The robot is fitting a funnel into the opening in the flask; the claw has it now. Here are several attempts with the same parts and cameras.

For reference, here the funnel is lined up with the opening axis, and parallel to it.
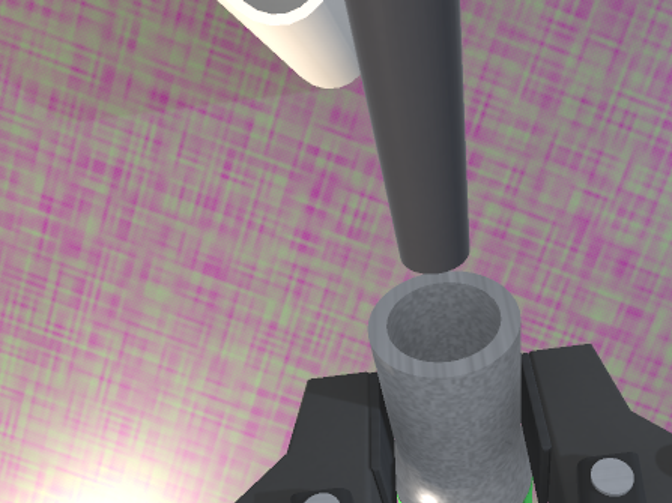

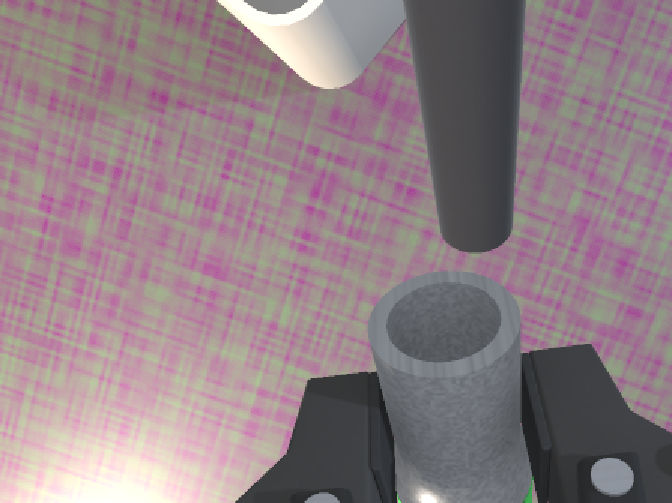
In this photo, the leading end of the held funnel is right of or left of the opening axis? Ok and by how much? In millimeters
Right, 4.9 mm
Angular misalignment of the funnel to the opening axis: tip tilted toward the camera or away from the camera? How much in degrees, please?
Away, 10 deg
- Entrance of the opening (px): (443, 320)
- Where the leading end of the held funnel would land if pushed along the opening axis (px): (481, 314)
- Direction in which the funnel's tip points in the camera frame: [0.09, 0.53, 0.84]
